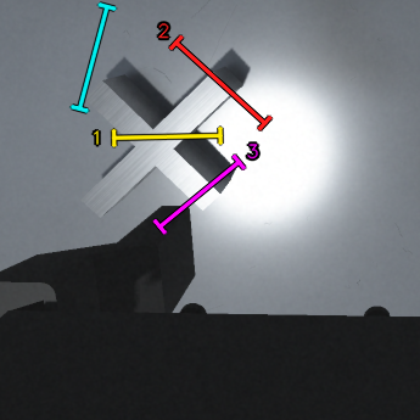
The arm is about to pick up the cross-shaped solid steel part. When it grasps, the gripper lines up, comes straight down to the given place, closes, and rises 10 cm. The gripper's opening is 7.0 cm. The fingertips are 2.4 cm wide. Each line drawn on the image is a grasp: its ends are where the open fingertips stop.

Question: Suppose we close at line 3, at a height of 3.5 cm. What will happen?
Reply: The fingers miss it, and close on air.
